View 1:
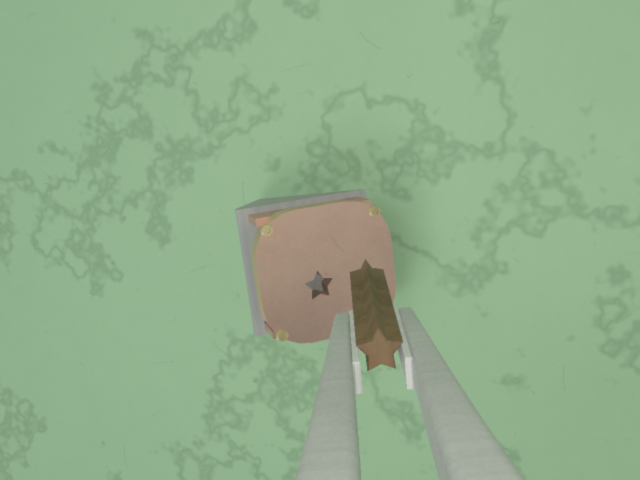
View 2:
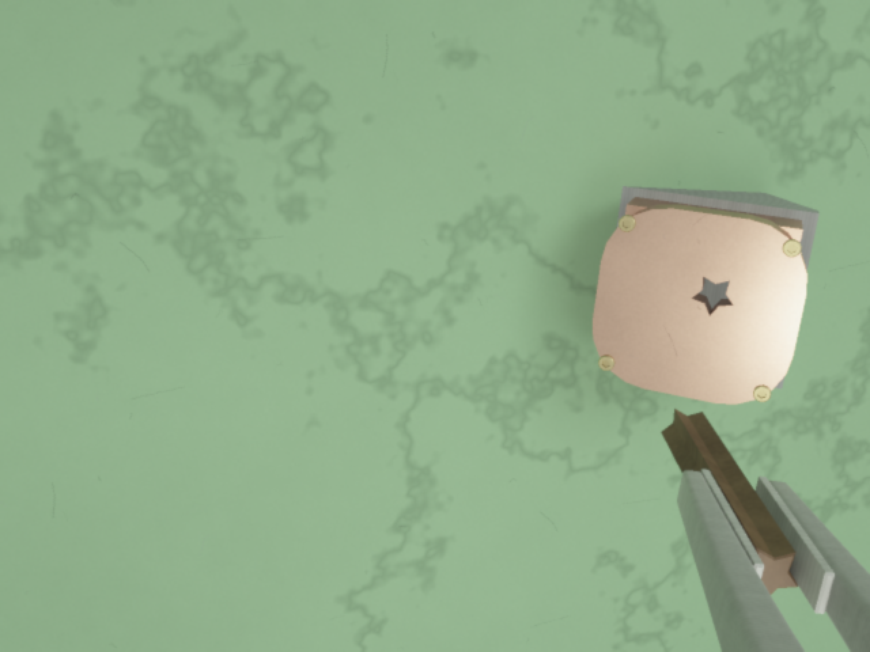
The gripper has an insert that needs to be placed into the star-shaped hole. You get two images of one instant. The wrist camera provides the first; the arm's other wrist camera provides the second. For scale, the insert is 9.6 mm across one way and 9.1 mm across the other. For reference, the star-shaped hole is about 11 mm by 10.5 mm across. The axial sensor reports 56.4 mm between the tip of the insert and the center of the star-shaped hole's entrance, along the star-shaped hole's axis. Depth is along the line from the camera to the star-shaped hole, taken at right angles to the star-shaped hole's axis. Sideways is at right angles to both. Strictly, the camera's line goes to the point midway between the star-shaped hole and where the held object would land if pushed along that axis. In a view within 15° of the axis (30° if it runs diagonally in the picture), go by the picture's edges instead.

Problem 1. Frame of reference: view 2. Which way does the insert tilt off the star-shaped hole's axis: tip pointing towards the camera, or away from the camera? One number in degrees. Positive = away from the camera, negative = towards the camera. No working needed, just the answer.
4

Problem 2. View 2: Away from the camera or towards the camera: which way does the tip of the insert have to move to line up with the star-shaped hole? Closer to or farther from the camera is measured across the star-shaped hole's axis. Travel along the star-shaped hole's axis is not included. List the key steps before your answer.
View 2: tip at [684, 427], star-shaped hole at [713, 295]
View 1: tip at [366, 275], star-shaped hole at [319, 285]
Let g be the gap along the axis, d the offset away from view 2's camera, and s the offset to the right in view 2
s ≈ 2.1 mm
In view 2 it looks 28.2 mm out along the axis: 0.25 g + 0.97 d - 0.02 s = 28.2
In view 1 it looks 9.5 mm out along the axis: 0.35 g - 0.59 d - 0.73 s = 9.5
Solving: g = 56.2 mm, d = 14.6 mm
So: Towards

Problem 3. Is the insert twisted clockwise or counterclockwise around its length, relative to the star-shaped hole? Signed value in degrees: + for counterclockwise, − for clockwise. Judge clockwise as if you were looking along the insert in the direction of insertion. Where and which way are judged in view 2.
-2

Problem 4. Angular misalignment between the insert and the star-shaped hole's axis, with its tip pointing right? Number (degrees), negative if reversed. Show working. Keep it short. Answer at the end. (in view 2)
Tip at [684, 427]
50 mm back along its center line: [755, 549]
If it were straight, that would be at [652, 541]
The difference has a component of 101.9 px right
At about 6.63 px/mm, that's 101.9 / 6.63 = 15.4 mm
Its rear end leans asin(15.4 / 50) = 18° that way, so its tip points left
So: -18
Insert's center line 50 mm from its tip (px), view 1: [377, 338]
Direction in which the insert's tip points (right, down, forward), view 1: [0.01, -0.21, 0.98]
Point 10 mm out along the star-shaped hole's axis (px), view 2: [710, 304]
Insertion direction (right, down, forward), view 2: [0.34, -0.26, 0.90]
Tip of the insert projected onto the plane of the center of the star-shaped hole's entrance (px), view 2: [706, 349]
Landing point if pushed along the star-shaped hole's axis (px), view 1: [312, 246]
